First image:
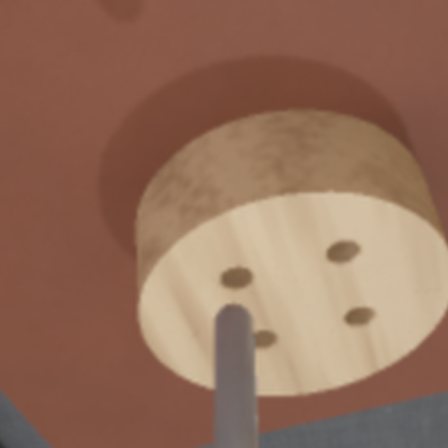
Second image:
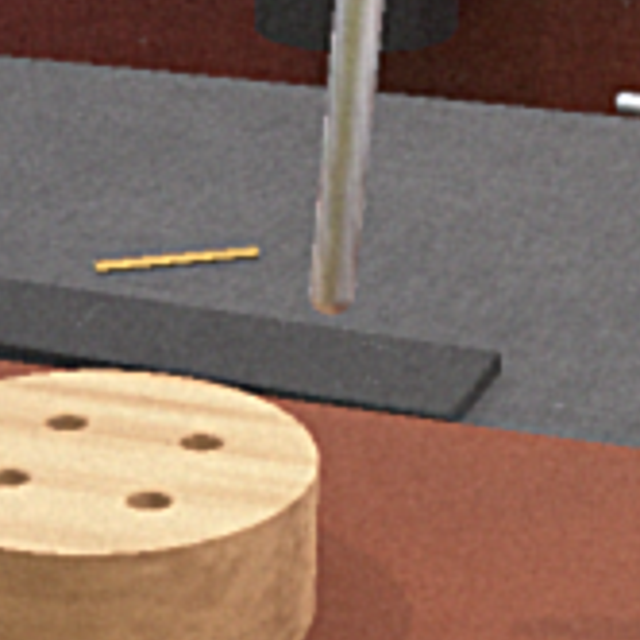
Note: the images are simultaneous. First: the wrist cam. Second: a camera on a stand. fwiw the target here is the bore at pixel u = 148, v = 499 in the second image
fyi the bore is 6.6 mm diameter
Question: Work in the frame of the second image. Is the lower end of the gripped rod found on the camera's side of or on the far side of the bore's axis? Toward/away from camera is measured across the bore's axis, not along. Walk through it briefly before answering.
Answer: The second image: tip at [329, 313], bore at [148, 499]
The first image: tip at [233, 308], bore at [343, 253]
Let g be the gap along the axis, d the offset away from the second image's camera, and s the offset to the right in the second image
s ≈ 24.8 mm
In the second image it looks 25.6 mm out along the axis: 0.91 g + 0.42 d - 0.02 s = 25.6
In the first image it looks -19.5 mm across the axis (right is positive): -0.95 d - 0.31 s = -19.5
Solving: g = 22.9 mm, d = 12.4 mm
Answer: far side

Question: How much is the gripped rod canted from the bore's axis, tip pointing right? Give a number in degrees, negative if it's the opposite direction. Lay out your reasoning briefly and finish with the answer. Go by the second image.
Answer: Tip at [329, 313]
30 mm back along its center line: [350, 100]
If it were straight, that would be at [335, 102]
The difference has a component of 14.7 px right
At about 7.45 px/mm, that's 14.7 / 7.45 = 2.0 mm
Its tail end leans asin(2.0 / 30) = 4° that way, so its tip points left
Answer: -4

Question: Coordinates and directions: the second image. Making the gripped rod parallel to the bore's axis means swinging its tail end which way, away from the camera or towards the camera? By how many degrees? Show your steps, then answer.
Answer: If it were straight, the gripped rod would be seen about 70° from end-on
It's seen about 74° from end-on
Its tail end leans 74 - 70 = 4° away from the camera, so its tip points towards the camera
Answer: 4 degrees towards
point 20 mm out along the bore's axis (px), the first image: [363, 334]
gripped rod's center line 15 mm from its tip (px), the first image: [235, 383]
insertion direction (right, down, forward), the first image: [-0.11, -0.76, 0.64]
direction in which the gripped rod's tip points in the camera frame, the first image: [-0.02, -0.75, 0.66]
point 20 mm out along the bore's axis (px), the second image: [148, 363]
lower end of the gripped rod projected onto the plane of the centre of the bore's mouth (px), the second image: [325, 465]
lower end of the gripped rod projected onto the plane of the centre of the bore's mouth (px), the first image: [220, 209]

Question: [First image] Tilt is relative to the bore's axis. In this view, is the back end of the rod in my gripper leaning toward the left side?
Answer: Yes
